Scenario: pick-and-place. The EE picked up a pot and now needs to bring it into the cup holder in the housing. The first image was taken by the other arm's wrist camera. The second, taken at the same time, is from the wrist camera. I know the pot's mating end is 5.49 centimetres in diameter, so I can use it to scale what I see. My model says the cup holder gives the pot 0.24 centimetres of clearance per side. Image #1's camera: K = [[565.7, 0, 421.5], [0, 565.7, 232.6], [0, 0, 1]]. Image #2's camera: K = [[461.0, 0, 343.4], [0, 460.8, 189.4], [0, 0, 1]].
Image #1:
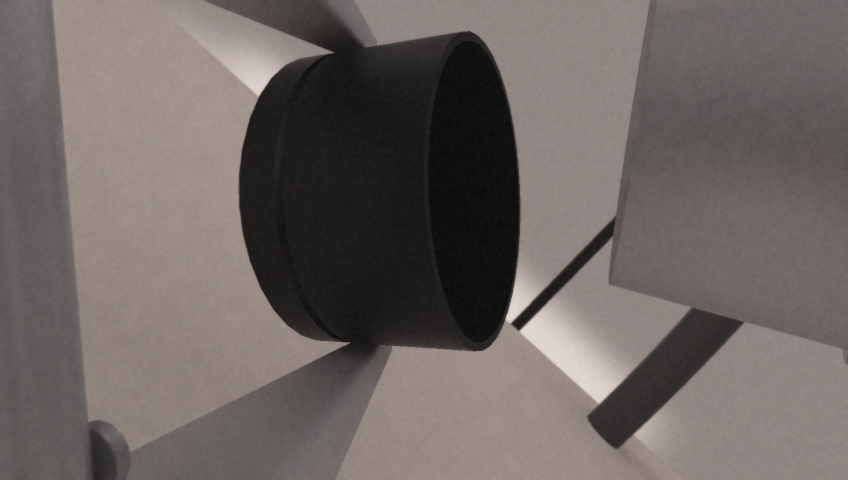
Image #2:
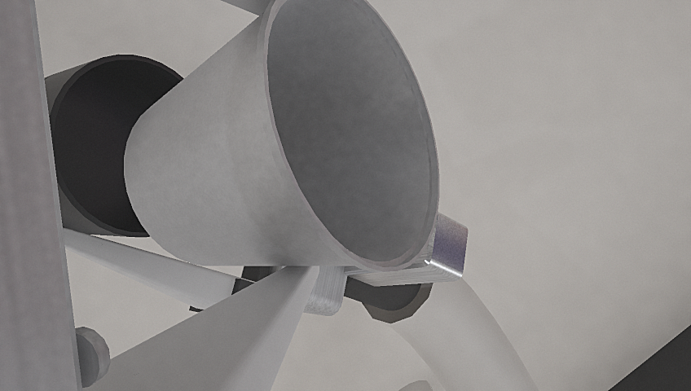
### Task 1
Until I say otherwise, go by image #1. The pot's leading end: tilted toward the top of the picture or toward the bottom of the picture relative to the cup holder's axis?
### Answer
Up
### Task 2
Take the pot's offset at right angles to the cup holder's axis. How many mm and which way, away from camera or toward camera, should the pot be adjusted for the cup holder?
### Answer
6.6 mm away from the camera.
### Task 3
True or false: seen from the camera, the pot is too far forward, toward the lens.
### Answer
True
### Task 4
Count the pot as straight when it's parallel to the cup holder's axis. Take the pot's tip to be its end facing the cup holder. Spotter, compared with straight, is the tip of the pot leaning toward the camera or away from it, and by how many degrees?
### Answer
Toward the camera, 5°
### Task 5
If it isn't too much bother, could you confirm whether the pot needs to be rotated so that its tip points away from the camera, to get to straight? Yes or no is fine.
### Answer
Yes
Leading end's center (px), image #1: [632, 125]
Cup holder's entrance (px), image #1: [484, 193]
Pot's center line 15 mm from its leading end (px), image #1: [730, 133]
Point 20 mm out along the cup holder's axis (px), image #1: [585, 189]
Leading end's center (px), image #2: [207, 179]
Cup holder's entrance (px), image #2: [146, 146]
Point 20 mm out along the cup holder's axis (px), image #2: [182, 142]
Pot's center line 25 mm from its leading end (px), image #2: [262, 160]
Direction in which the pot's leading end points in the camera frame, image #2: [-0.80, 0.21, 0.57]
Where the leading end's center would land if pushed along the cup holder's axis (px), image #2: [153, 182]
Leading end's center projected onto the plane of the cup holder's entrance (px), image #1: [471, 139]
